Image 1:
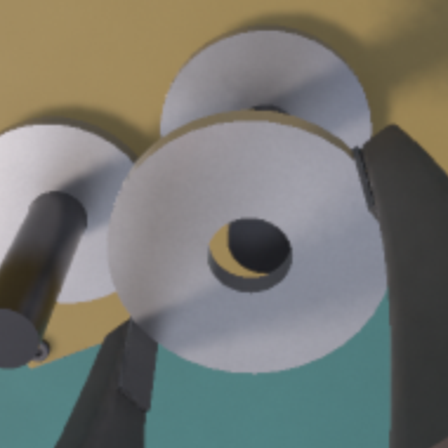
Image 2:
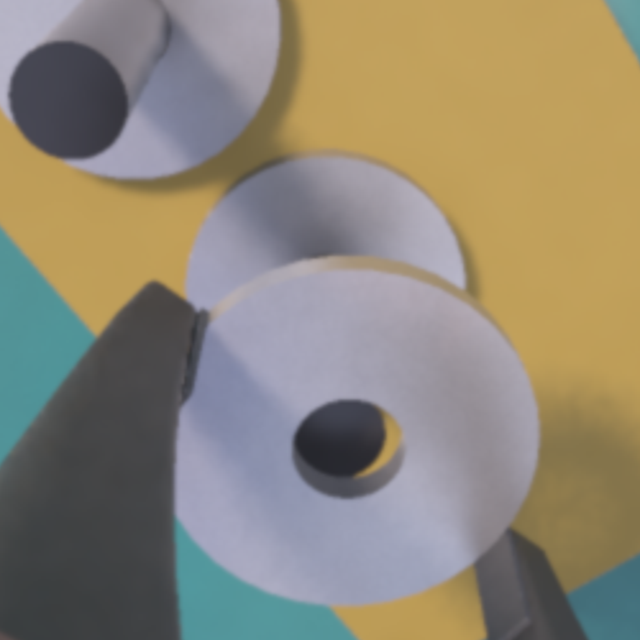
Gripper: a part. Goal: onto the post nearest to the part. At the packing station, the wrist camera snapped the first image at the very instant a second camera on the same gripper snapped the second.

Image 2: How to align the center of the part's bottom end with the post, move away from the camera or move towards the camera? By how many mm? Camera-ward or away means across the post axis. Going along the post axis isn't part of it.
away, 3.0 mm
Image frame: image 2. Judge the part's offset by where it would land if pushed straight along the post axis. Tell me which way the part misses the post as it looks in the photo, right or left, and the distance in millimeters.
Right, 1.7 millimeters
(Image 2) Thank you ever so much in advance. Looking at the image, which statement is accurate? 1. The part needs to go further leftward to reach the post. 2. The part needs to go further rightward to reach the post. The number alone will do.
1
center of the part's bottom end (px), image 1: x=250, y=241
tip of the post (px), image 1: x=266, y=240
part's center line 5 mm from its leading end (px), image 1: x=249, y=255
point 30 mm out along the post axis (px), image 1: x=266, y=336
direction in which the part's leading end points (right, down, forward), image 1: [0.03, -0.46, 0.89]
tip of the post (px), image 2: x=334, y=435
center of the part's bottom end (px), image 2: x=346, y=430
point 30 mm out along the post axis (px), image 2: x=342, y=563
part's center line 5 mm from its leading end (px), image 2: x=348, y=448
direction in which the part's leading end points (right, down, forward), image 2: [-0.02, -0.45, 0.89]
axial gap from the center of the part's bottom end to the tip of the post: 4.2 mm
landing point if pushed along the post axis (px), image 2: x=345, y=415
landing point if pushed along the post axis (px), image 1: x=250, y=229
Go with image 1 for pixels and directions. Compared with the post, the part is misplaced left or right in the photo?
Left
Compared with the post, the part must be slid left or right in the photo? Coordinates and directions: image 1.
Right
